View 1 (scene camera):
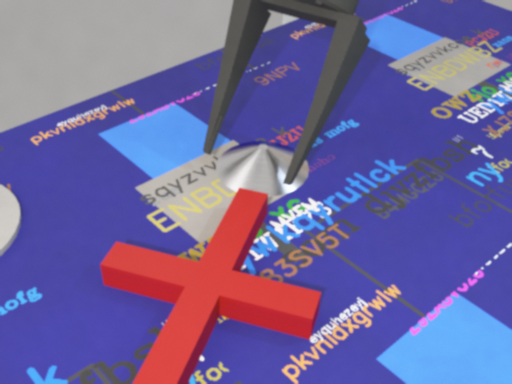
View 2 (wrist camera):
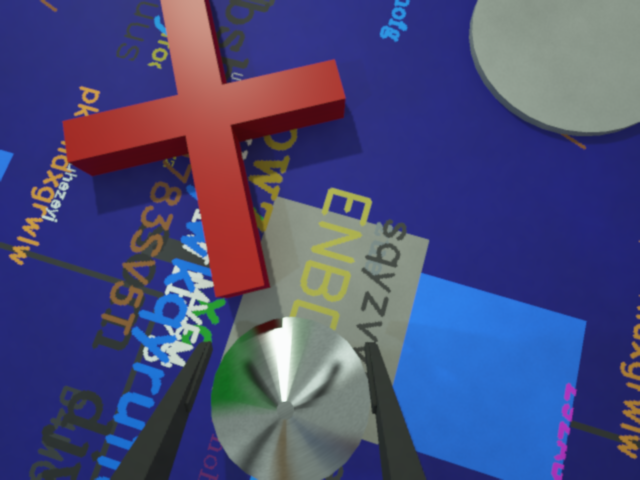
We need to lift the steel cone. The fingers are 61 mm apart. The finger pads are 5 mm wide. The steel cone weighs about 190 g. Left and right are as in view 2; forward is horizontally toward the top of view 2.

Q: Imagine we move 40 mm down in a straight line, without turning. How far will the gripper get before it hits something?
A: About 13 mm
